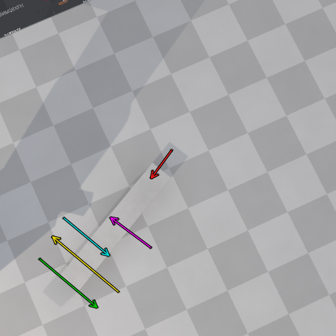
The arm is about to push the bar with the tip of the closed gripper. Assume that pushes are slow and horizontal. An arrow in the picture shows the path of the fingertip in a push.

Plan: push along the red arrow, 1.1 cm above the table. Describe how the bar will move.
It slides along with almost no turn.
